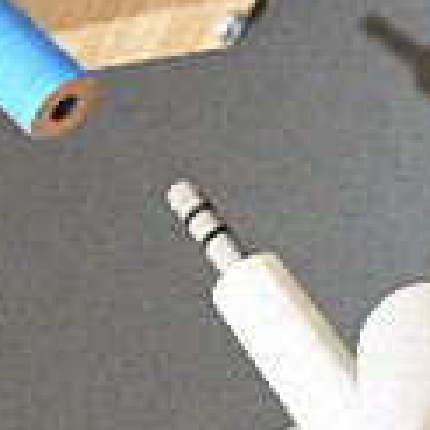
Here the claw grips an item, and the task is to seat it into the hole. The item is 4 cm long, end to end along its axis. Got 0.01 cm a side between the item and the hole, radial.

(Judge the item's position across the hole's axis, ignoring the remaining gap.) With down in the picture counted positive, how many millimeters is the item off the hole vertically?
-2.2 mm
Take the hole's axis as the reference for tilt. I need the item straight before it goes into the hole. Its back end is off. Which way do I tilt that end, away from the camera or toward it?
Away from the camera.
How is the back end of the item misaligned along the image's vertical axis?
Tilted down
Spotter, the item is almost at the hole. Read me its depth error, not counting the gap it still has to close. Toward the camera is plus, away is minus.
-2.7 mm
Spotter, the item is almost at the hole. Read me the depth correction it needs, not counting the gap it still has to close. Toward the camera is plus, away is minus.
+2.7 mm
